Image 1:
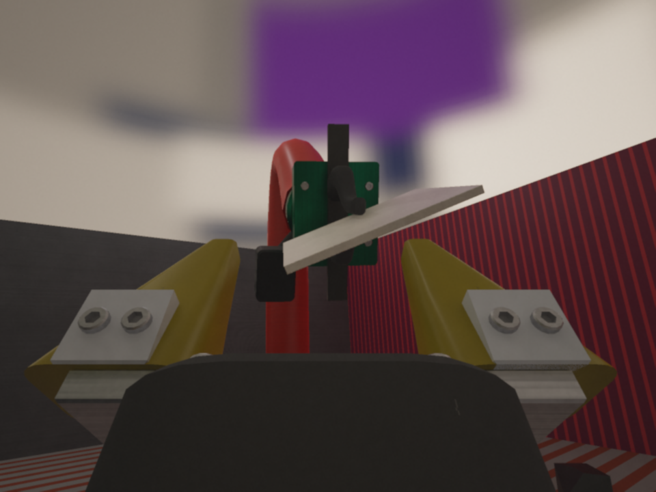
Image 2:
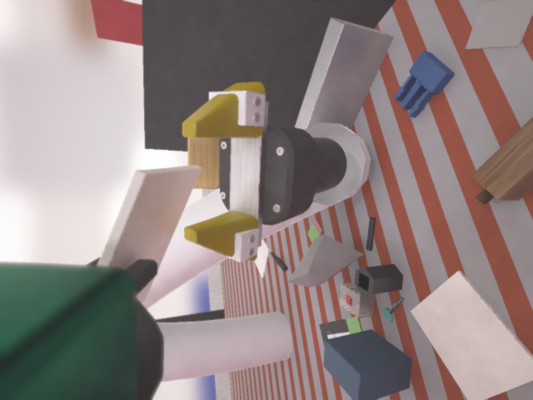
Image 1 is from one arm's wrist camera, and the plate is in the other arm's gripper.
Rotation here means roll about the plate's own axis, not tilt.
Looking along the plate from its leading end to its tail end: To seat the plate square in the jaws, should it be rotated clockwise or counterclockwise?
Clockwise

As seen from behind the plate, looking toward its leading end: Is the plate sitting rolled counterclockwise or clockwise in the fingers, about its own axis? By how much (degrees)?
Clockwise, 22°

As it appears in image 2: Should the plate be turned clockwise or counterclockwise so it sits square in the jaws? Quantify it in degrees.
Counterclockwise, 22°
